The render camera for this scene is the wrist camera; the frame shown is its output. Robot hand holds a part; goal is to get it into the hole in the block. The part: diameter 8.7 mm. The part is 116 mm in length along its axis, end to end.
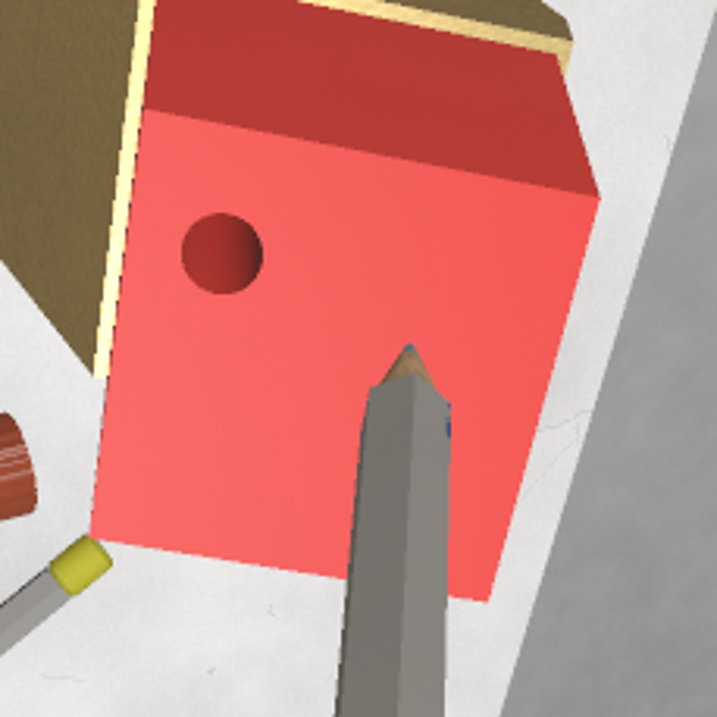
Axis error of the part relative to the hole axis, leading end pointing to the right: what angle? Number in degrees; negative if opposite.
4.4

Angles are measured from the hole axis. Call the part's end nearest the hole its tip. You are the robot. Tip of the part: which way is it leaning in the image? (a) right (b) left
a

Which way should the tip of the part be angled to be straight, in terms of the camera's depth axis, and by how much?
Toward the camera, 1.5°

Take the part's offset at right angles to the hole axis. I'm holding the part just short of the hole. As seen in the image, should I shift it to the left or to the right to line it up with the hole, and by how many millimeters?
To the left, 18.9 mm

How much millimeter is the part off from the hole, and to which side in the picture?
18.9 mm to the right

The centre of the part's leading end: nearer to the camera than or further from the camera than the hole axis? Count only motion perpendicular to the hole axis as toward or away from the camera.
nearer

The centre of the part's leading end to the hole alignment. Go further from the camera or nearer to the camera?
further
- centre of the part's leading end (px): [409, 347]
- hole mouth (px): [222, 254]
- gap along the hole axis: 37.2 mm
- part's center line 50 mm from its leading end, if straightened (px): [443, 623]
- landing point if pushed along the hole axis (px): [391, 198]
